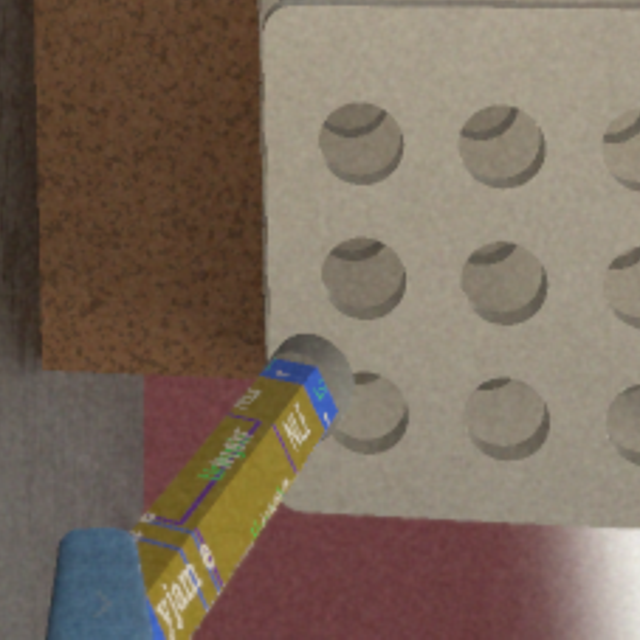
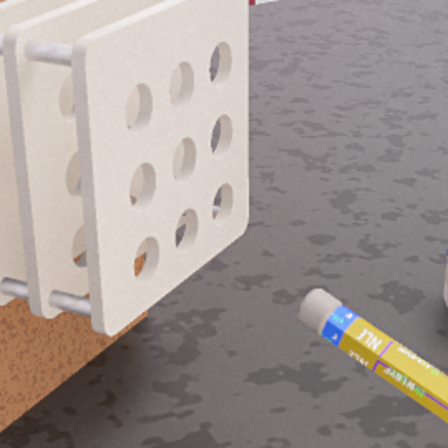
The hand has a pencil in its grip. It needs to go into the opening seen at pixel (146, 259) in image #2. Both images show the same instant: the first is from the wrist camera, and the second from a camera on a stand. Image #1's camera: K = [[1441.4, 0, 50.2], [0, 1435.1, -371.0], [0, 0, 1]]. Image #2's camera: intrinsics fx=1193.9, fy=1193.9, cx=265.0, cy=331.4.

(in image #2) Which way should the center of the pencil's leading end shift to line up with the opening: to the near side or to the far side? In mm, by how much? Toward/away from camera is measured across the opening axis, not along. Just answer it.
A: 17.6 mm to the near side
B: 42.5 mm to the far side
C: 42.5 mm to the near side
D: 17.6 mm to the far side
A

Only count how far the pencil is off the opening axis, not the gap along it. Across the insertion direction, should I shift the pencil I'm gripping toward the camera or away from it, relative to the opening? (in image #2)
I should shift it toward the camera.

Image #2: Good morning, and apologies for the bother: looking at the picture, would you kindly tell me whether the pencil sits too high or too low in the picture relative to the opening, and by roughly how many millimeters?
Too low, by 1.3 mm

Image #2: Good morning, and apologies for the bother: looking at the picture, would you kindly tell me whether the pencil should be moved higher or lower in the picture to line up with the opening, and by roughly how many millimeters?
Higher, by 1.3 mm

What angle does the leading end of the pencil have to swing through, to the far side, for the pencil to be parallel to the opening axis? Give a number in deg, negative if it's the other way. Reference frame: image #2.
4

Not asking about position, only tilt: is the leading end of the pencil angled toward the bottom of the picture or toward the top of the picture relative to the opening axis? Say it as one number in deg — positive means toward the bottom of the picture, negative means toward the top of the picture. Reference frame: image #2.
-20

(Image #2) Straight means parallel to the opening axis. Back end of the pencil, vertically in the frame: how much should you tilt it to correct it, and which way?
20°, up
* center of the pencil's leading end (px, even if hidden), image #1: [315, 374]
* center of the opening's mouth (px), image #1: [361, 143]
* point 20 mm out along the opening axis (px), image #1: [374, 196]
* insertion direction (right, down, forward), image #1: [0.12, -0.02, 0.99]
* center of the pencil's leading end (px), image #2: [306, 302]
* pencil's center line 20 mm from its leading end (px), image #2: [365, 343]
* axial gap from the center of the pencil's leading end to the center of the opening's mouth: 41.7 mm
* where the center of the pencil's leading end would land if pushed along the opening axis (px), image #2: [175, 271]
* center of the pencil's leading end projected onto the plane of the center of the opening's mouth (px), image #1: [298, 233]
